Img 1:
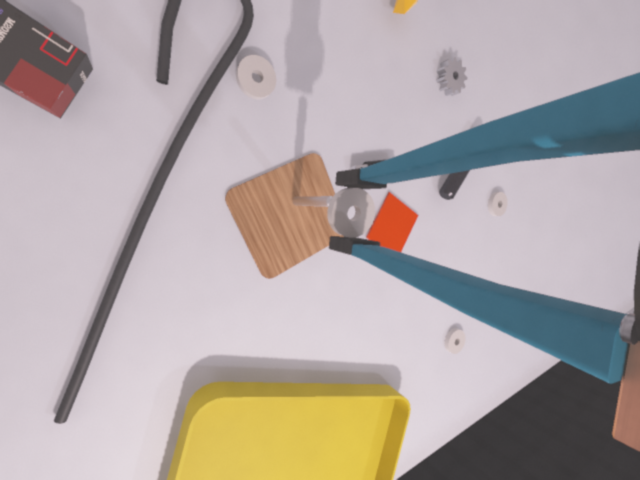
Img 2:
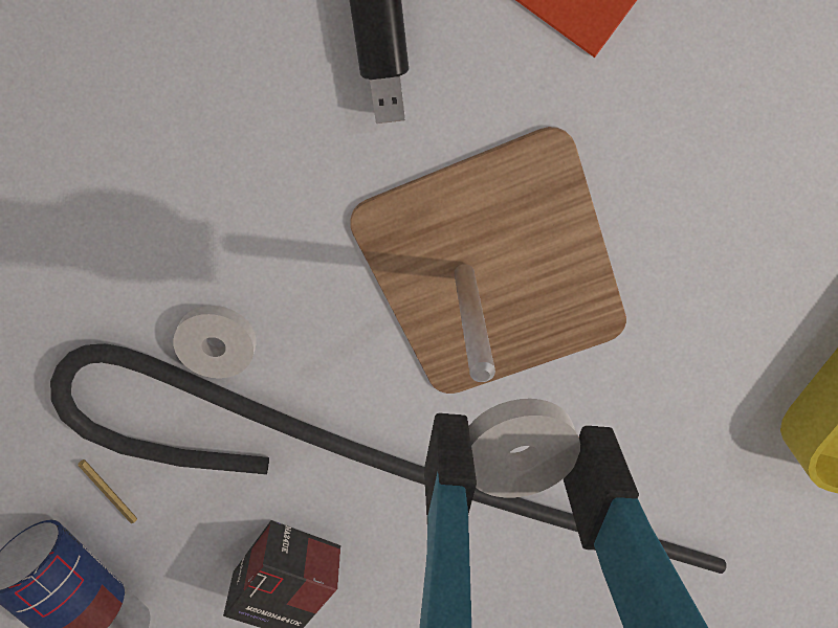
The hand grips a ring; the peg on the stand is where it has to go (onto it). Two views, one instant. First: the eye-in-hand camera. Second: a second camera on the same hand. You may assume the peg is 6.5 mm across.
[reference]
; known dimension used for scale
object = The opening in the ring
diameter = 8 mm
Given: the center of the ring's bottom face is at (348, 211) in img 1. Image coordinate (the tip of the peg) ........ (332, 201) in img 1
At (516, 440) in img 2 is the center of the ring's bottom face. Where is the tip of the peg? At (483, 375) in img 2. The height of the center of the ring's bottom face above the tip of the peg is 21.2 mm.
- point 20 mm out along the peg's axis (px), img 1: (350, 201)
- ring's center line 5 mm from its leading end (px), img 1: (353, 213)
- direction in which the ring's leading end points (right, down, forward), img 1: [-0.43, -0.20, 0.88]
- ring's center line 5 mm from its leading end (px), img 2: (522, 456)
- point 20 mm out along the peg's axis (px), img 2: (493, 430)
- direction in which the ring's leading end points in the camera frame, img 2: [-0.12, -0.58, 0.81]
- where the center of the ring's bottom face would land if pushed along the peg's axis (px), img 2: (503, 382)
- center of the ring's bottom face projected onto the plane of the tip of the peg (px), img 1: (329, 210)

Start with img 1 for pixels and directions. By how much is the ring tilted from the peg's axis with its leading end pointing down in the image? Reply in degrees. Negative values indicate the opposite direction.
-5

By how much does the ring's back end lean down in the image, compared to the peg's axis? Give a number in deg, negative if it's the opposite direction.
5

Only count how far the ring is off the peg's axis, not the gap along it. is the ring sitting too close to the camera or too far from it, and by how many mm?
too close to the camera, 1.8 mm

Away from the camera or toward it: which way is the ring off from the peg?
toward

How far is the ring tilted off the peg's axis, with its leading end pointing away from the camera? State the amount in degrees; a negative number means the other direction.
2

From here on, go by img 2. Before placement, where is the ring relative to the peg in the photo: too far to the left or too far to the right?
It's too far to the right.
